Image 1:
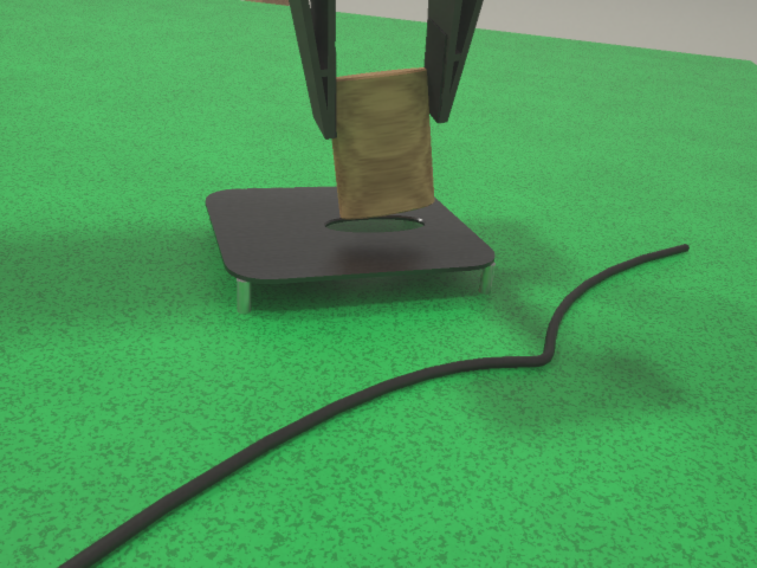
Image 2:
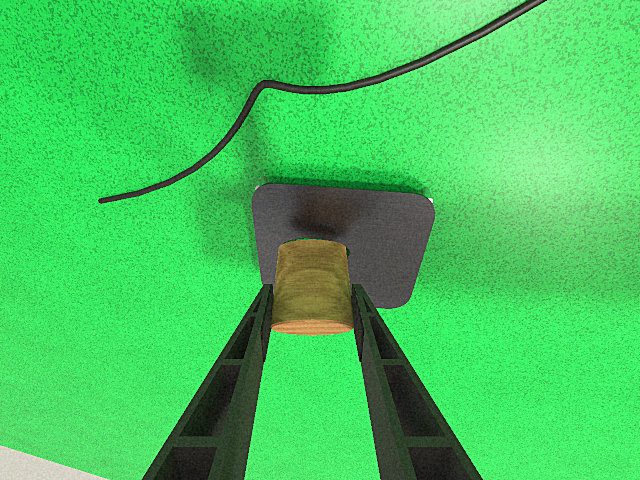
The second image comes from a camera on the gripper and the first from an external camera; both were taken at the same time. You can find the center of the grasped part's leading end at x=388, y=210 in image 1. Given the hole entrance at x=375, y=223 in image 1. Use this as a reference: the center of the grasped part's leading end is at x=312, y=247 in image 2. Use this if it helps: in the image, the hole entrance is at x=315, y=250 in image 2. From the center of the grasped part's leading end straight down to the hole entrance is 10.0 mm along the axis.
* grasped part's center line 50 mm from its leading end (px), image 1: x=377, y=85
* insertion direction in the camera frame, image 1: [-0.08, 0.89, 0.44]
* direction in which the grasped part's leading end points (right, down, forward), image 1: [0.09, 0.93, 0.37]
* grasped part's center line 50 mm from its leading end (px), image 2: x=312, y=320
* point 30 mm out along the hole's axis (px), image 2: x=309, y=283
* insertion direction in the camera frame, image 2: [0.13, -0.61, 0.78]
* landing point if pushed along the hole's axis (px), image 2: x=314, y=237
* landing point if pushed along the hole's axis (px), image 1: x=385, y=233
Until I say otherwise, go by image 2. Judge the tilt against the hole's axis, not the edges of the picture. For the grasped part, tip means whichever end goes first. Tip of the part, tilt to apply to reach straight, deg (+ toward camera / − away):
-6.3°
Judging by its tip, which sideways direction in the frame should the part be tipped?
Right
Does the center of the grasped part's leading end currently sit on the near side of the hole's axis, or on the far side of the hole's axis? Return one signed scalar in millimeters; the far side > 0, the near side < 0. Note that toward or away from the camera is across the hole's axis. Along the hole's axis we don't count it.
-11
